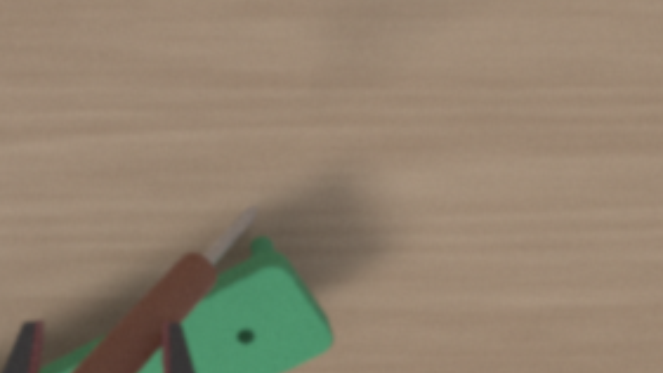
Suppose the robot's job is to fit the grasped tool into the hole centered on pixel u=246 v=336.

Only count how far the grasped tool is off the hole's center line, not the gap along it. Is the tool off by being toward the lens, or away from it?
Toward the lens, 31.8 mm.
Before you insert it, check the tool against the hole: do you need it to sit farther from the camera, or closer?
Farther
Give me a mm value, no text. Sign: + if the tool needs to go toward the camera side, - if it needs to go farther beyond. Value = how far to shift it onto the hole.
-31.8
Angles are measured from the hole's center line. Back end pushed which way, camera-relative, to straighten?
Away from the camera.
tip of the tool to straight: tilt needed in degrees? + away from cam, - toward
-6°
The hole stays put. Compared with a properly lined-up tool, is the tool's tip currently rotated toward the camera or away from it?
The tip is rotated 6° away from the camera.
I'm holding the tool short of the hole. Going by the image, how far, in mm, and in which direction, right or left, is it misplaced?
6.4 mm, right
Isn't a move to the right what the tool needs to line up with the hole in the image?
No
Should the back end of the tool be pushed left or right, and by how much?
Right, 29°
